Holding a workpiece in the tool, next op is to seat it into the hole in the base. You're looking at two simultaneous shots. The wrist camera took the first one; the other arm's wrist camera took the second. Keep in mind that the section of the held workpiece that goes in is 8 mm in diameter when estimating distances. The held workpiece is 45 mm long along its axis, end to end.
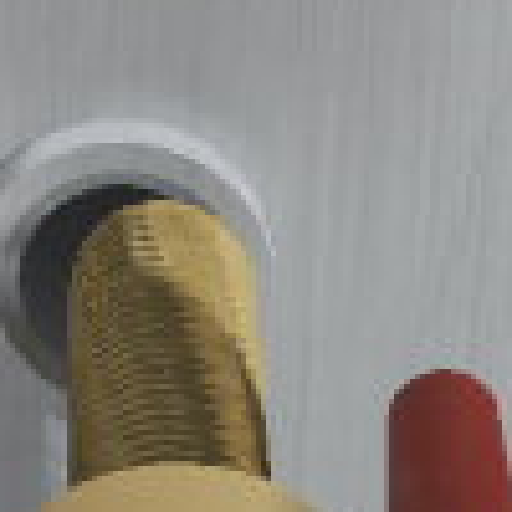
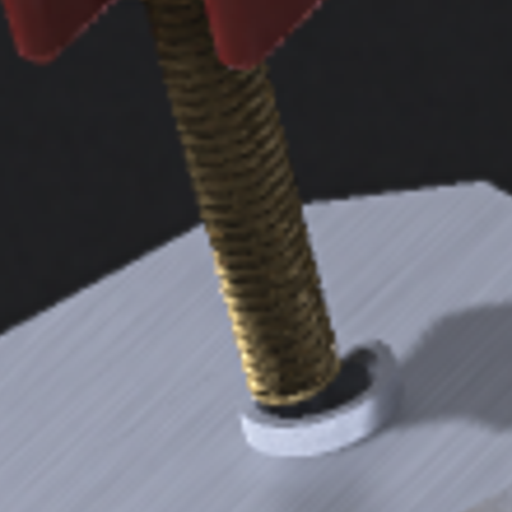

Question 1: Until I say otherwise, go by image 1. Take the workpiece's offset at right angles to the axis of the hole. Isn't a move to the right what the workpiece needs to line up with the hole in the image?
No

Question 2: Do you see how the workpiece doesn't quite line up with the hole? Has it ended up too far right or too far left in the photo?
It's ended up too far right.

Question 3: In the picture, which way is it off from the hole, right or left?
right
